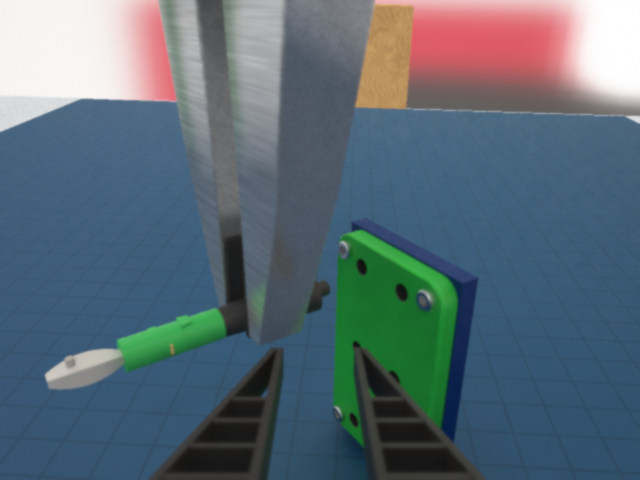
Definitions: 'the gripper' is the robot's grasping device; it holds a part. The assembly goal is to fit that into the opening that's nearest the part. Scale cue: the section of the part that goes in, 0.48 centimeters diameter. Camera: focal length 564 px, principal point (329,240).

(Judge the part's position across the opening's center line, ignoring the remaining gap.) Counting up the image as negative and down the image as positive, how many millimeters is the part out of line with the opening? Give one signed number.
+2.7 mm
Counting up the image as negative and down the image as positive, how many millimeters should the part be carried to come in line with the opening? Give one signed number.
-2.7 mm
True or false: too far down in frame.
True
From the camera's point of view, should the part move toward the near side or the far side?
Toward the far side.
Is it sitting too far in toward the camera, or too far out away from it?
Too far in toward the camera
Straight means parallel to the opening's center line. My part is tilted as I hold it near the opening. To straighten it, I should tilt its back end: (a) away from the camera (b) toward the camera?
b
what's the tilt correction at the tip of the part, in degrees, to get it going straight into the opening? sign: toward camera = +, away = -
-2.8°
